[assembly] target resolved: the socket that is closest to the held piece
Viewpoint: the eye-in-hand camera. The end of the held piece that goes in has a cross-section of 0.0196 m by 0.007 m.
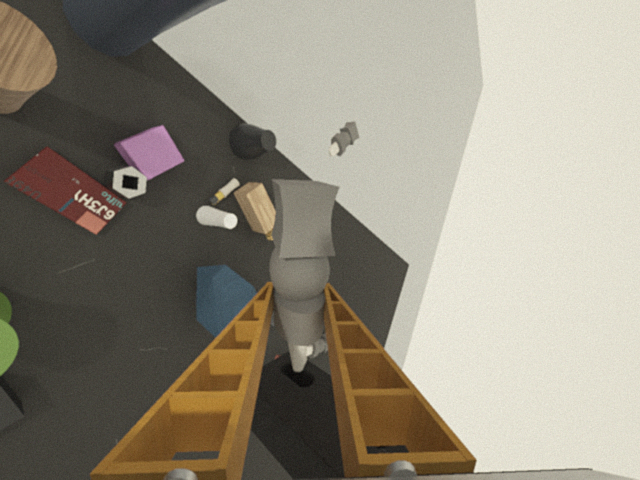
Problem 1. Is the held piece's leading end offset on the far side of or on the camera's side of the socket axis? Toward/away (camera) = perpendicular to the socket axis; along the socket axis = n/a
Camera's side
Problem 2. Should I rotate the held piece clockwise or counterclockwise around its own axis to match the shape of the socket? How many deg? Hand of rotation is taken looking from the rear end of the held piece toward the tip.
32° counterclockwise
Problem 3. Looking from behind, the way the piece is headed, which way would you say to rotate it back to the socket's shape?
Counterclockwise.
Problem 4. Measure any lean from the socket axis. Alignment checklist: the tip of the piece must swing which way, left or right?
right
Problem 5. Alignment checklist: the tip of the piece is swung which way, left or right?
left
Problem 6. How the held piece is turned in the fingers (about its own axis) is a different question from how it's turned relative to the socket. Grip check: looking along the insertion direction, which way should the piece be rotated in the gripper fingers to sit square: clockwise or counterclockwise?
Clockwise
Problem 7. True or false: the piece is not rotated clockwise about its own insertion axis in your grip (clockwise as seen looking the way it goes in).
True
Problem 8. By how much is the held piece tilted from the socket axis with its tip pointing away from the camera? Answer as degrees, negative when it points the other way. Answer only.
2
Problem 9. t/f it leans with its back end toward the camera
true
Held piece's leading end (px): (296, 362)
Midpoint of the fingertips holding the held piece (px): (298, 294)
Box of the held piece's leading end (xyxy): [290, 353, 302, 371]
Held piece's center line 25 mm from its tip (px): (297, 318)
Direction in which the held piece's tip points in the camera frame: [-0.05, 0.96, 0.26]
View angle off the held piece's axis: 50°
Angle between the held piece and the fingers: 90°
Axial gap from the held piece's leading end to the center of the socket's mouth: 9.0 mm
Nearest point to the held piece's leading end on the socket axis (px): (295, 358)
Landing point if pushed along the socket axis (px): (296, 377)
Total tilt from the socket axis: 3°
